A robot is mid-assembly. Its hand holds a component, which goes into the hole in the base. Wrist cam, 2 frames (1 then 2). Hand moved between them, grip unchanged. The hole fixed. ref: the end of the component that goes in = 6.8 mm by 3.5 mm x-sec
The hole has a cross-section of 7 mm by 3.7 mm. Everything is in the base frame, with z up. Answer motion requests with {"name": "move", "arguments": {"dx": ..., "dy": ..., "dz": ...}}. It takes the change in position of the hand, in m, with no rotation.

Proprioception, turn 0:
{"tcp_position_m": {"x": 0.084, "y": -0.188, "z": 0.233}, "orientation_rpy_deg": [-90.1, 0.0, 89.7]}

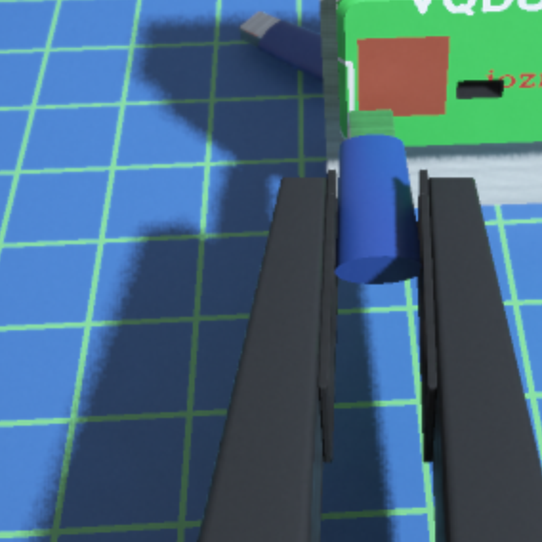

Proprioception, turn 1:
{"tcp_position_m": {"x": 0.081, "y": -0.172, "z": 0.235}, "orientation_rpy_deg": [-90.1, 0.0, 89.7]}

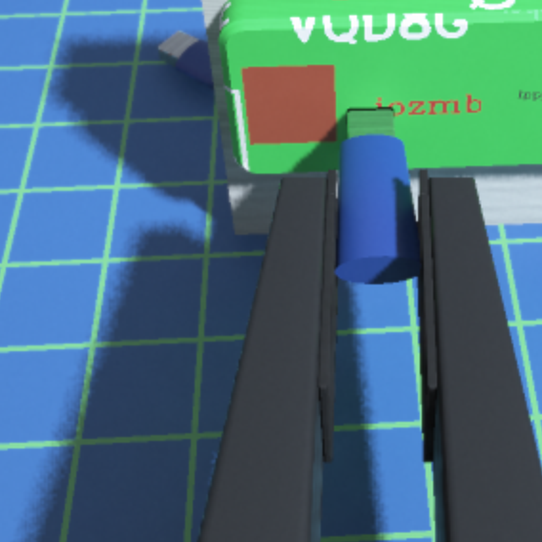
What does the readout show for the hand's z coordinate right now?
0.235

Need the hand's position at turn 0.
{"x": 0.084, "y": -0.188, "z": 0.233}
